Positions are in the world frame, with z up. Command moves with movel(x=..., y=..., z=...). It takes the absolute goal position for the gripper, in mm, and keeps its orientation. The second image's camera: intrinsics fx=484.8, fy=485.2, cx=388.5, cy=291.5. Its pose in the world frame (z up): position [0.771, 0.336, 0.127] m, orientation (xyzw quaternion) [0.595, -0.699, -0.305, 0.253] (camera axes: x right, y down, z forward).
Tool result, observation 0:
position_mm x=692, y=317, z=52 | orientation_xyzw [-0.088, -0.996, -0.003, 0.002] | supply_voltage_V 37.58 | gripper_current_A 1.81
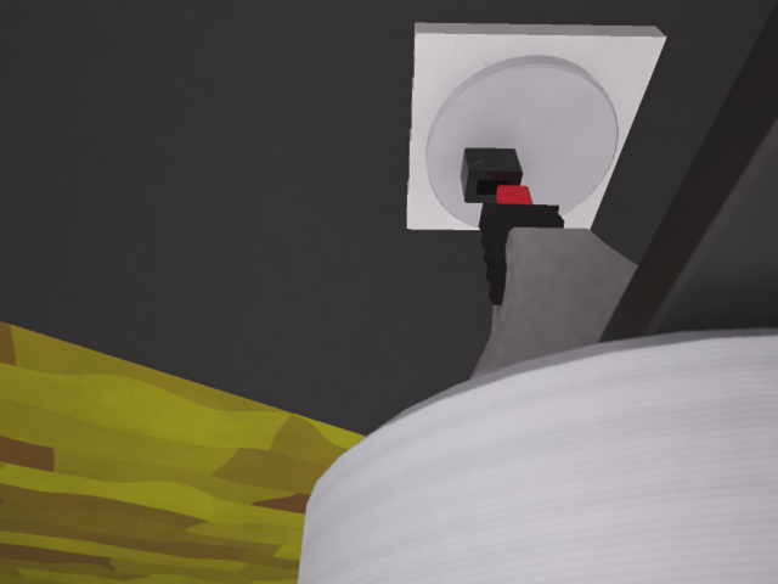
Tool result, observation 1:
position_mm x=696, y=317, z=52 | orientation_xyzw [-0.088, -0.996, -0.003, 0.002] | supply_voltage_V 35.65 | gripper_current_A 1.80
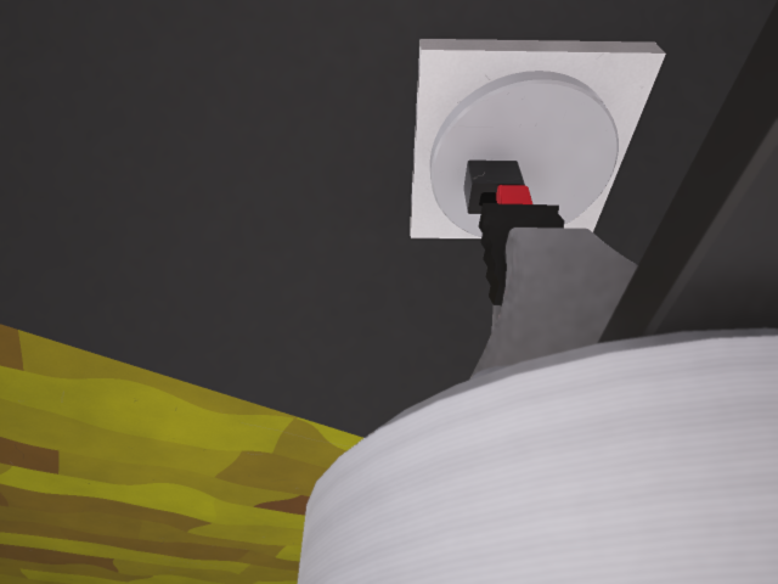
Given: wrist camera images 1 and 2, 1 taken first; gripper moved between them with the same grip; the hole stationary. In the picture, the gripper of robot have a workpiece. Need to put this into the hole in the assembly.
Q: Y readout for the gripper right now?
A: 317
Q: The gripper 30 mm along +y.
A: movel(x=696, y=347, z=52)
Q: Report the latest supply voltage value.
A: 35.65 V
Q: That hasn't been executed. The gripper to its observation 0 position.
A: movel(x=692, y=317, z=52)
